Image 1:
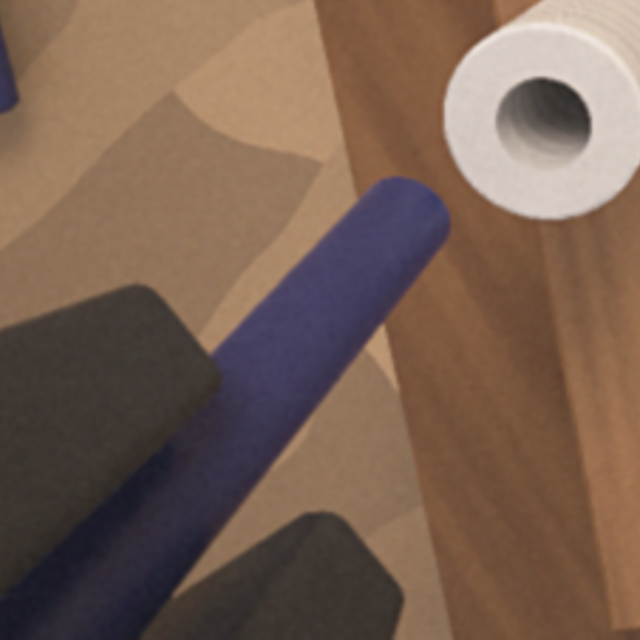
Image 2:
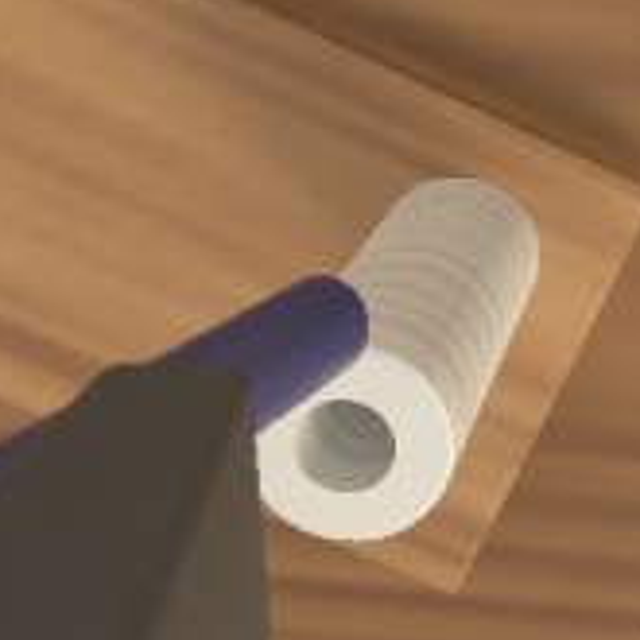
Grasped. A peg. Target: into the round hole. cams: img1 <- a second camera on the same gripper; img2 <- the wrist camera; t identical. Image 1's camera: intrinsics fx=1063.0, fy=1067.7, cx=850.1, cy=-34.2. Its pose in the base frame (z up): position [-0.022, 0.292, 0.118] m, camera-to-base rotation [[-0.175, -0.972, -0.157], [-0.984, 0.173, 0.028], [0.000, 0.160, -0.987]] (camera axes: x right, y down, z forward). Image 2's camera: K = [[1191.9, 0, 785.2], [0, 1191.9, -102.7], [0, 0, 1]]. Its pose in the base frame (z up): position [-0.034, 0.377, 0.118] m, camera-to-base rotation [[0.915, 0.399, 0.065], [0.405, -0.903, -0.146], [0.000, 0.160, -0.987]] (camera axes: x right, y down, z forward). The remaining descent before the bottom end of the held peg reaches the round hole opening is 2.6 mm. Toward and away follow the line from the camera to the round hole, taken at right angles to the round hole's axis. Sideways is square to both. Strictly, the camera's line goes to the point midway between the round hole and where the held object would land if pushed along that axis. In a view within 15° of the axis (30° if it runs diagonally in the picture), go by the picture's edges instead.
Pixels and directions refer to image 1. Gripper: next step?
Swing the peg's tail end 6.3° to the right and 11.7° toward the top of the picture, pivoting on its tip. Shift the peg 9.1 mm to the right and 5.6 mm toward the top of the picture. Then guide it straight in.

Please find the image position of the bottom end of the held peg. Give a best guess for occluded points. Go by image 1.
[411, 210]

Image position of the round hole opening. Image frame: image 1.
[543, 124]

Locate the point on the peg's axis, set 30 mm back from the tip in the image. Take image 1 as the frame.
[90, 583]

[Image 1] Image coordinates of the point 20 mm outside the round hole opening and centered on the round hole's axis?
[440, 235]

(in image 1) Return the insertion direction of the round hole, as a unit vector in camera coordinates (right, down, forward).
[0.00, -0.16, 0.99]

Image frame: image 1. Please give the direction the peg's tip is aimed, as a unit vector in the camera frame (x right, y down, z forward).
[0.11, -0.36, 0.93]

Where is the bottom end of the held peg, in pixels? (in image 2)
[326, 322]

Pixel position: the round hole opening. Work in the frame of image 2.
[344, 446]

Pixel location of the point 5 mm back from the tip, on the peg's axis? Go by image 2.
[286, 347]

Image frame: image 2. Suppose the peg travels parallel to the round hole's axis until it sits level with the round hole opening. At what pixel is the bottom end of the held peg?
[341, 303]

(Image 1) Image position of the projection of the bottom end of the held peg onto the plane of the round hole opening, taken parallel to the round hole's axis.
[425, 197]
